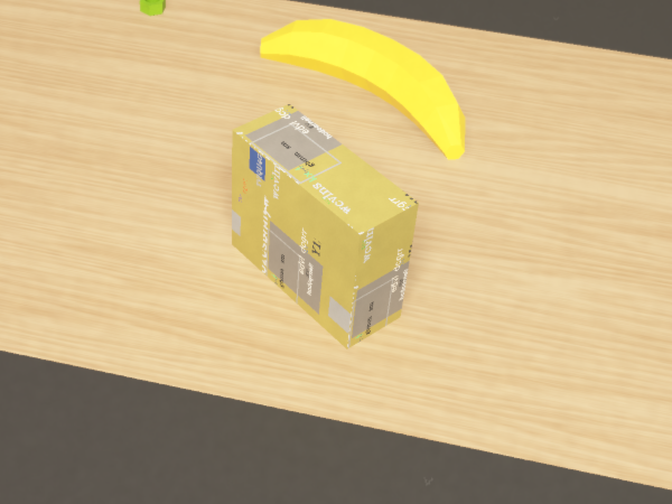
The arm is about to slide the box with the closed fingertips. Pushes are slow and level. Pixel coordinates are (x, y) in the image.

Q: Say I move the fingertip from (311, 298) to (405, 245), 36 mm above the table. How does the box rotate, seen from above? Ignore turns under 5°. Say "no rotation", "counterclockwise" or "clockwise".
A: counterclockwise
